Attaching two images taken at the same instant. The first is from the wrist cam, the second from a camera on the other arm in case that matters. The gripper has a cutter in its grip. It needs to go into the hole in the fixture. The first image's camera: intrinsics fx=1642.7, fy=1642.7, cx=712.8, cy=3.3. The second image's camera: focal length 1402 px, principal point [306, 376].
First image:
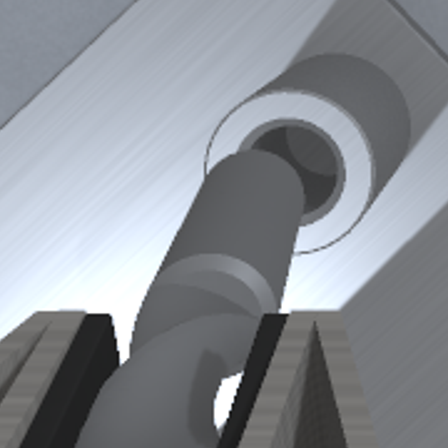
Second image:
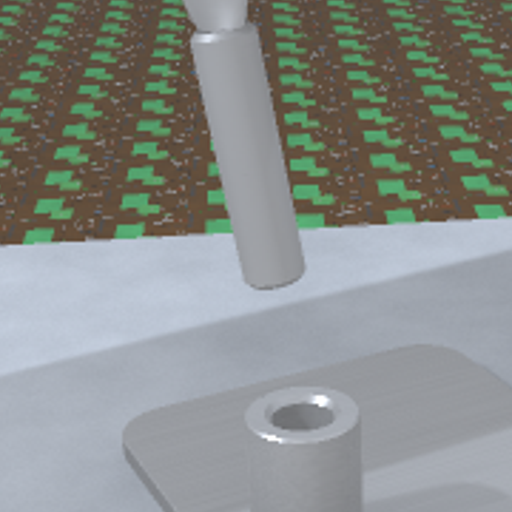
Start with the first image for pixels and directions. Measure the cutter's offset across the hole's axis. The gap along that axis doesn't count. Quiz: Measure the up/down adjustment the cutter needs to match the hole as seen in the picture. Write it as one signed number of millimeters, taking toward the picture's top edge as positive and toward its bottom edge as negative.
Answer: -3 mm
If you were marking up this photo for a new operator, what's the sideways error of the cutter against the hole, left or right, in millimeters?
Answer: Right, 2 mm
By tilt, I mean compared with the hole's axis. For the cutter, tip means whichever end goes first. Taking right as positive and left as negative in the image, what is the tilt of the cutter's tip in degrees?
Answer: -9°
